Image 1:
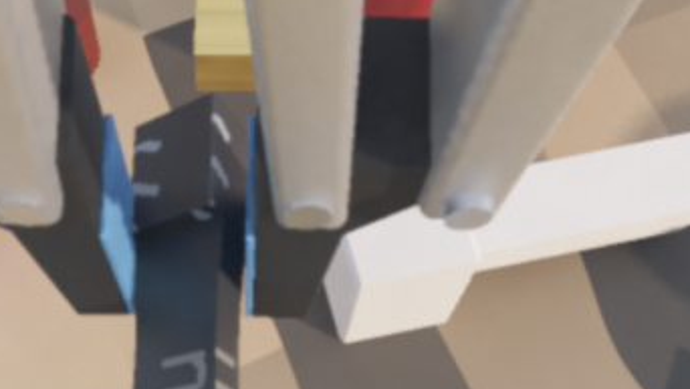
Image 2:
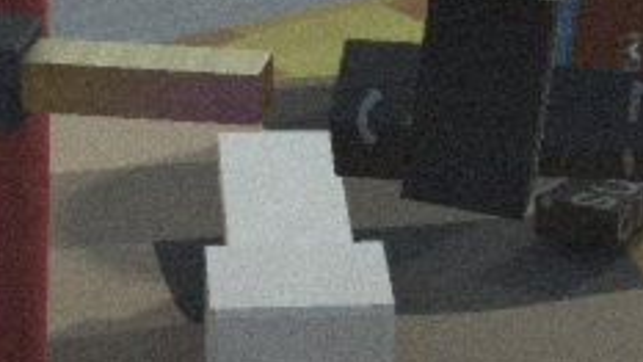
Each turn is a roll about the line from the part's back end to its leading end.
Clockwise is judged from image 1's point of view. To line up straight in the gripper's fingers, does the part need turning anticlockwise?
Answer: no
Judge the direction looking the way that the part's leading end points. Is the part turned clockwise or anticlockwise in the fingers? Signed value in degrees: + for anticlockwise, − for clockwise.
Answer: 30
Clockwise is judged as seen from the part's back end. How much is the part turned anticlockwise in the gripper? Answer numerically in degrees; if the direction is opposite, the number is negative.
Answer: 30
